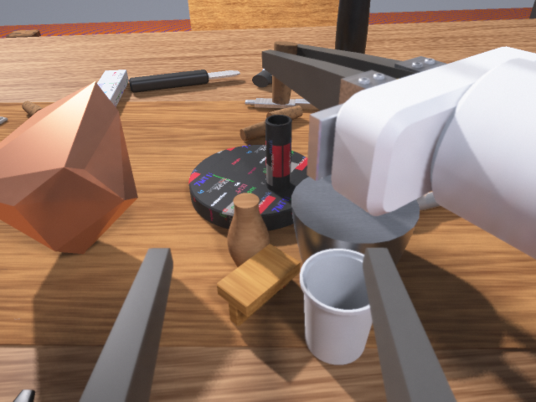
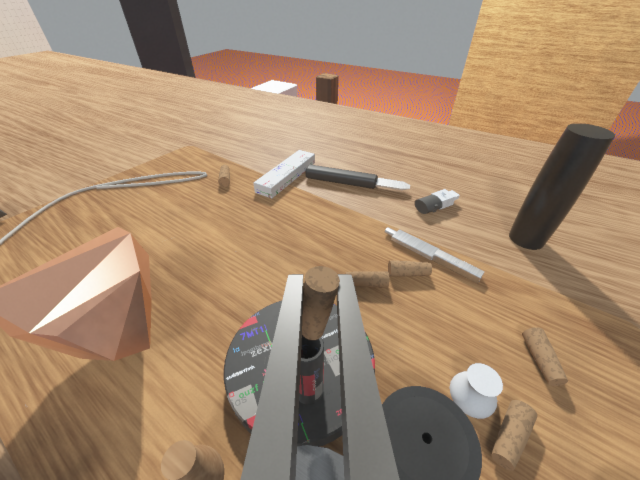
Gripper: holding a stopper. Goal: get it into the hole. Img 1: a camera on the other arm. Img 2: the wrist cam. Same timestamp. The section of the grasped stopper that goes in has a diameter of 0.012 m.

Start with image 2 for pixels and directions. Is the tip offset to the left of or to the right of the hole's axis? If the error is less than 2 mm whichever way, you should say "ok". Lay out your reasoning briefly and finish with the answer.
Tip at [312, 329], hole at [306, 345]
Gap along the axis ≈ 9.8 mm
Pushed straight in, it lands at [312, 341]
Its miss has a component of 6.2 px to the right
Scale that way ≈ 2.25 px/mm
Offset = 6.2 / 2.25 = 2.8 mm
Answer: right

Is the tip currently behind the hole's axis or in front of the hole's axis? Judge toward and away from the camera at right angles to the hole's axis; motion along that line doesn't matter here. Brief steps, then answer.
Image 2: tip at [312, 329], hole at [306, 345]
Image 1: tip at [280, 101], hole at [278, 119]
Let g be the gap along the axis, d the offset away from image 2's camera, and s the offset to the right in image 2
s ≈ 2.8 mm
In image 2 it looks 6.1 mm out along the axis: 0.49 g + 0.87 d - 0.02 s = 6.1
In image 1 it looks 10.1 mm out along the axis: 0.91 g + 0.32 d + 0.27 s = 10.1
Solving: g = 9.7 mm, d = 1.6 mm
Answer: behind
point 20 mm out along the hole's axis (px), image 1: [278, 86]
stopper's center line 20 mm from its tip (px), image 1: [283, 66]
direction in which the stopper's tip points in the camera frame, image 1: [-0.07, 0.86, 0.50]
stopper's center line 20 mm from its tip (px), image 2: [318, 299]
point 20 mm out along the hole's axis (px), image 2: [305, 319]
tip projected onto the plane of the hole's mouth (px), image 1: [280, 117]
